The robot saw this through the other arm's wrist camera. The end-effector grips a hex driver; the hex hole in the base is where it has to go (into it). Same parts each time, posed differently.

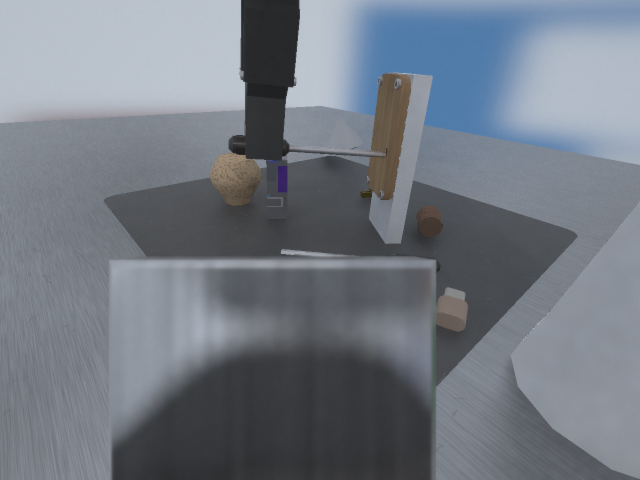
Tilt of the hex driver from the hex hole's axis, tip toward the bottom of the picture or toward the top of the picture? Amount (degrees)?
Down, 3°

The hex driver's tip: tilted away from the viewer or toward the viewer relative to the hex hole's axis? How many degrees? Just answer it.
Away, 5°

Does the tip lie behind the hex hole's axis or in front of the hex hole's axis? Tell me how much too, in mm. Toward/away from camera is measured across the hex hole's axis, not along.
Behind, 0.4 mm
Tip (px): (385,154)
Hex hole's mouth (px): (386,152)
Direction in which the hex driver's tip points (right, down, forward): [0.97, 0.00, 0.24]
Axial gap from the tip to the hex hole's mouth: 0.5 mm

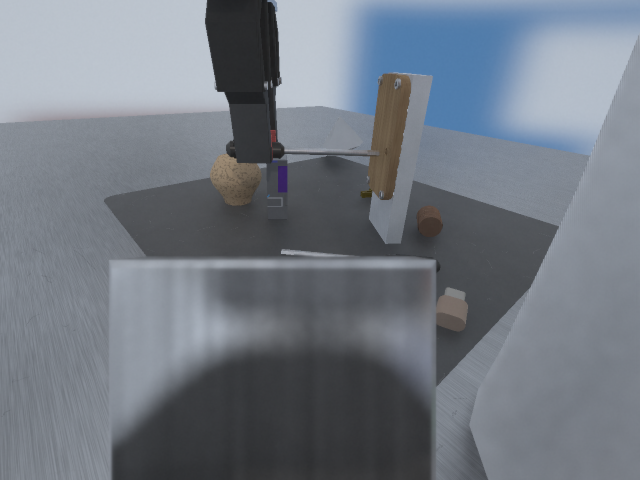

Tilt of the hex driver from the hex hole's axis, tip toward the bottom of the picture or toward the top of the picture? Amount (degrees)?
Down, 1°

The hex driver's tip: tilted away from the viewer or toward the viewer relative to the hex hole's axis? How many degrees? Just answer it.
Away, 3°

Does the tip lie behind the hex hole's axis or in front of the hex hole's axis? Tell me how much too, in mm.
Behind, 8.0 mm
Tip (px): (378,153)
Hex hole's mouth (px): (386,152)
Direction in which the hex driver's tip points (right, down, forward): [0.98, -0.02, 0.20]
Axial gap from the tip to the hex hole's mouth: 3.1 mm

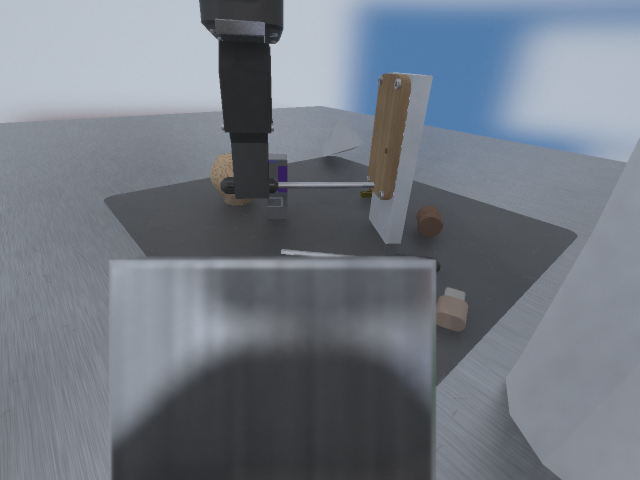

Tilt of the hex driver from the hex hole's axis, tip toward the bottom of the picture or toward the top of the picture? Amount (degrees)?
0°

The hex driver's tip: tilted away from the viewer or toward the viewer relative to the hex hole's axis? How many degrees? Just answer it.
0°

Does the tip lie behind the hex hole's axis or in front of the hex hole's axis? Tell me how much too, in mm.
Behind, 2.1 mm
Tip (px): (373,185)
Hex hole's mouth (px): (386,152)
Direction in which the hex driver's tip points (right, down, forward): [0.99, -0.03, 0.15]
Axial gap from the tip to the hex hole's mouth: 8.1 mm

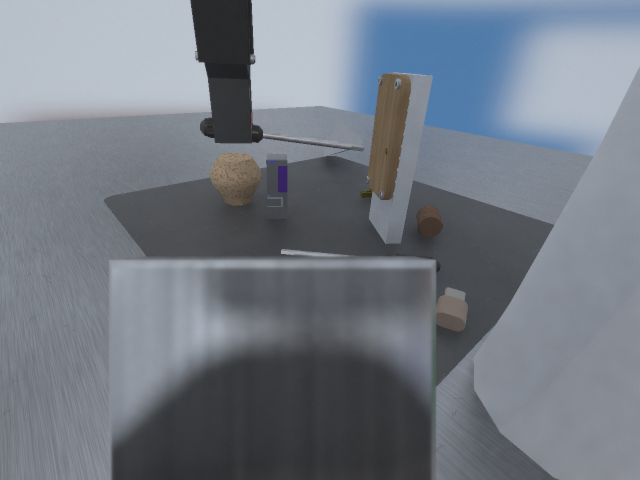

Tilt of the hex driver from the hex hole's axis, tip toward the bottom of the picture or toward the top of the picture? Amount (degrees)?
Down, 6°

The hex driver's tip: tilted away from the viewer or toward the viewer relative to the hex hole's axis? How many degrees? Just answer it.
Away, 1°

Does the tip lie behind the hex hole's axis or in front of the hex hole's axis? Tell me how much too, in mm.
In front, 1.9 mm
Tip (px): (363,148)
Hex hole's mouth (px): (386,152)
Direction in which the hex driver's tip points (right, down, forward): [0.98, 0.07, 0.21]
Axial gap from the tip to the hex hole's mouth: 18.8 mm

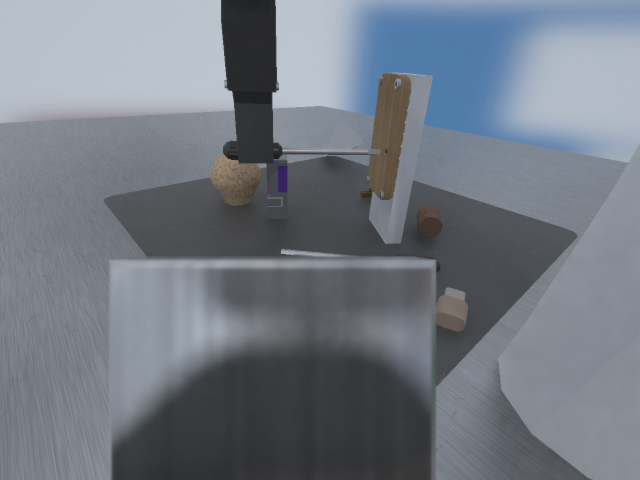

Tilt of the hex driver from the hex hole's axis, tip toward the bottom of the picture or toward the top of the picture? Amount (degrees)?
0°

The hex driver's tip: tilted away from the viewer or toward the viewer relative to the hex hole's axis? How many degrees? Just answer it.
0°

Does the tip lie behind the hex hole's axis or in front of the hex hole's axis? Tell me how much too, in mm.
0.0 mm
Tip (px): (380,152)
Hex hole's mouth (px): (386,152)
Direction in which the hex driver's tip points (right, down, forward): [0.99, -0.03, 0.15]
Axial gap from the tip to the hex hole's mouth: 4.7 mm

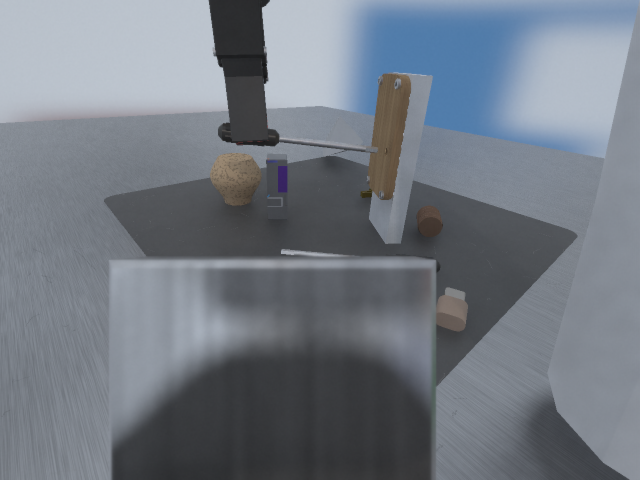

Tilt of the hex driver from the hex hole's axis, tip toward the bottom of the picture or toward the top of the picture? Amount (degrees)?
Down, 6°

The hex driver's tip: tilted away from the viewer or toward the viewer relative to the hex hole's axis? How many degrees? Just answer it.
Away, 2°

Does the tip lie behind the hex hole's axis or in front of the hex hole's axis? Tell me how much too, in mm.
In front, 0.3 mm
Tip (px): (377,150)
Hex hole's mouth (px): (386,152)
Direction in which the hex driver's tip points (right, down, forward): [0.98, 0.06, 0.21]
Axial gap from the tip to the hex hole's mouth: 7.3 mm

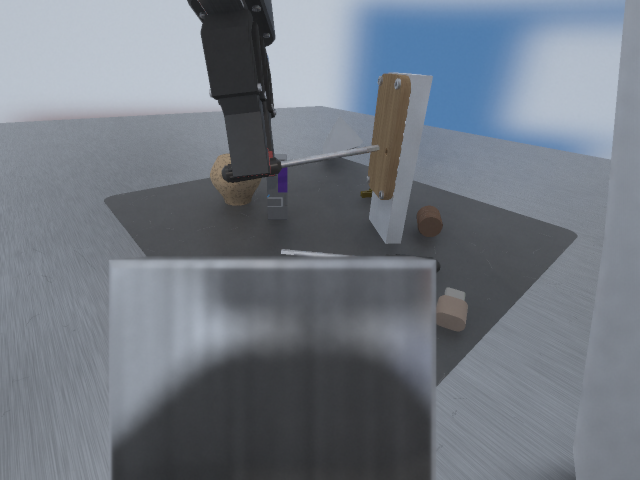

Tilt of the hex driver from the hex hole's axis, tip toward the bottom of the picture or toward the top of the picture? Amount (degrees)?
Up, 10°

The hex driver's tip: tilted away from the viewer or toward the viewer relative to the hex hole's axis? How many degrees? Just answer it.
Away, 3°

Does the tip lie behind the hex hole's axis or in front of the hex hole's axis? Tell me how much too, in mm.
In front, 3.1 mm
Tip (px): (378,147)
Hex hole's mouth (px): (386,152)
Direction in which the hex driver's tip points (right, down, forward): [0.97, -0.21, 0.15]
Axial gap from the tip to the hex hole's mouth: 7.3 mm
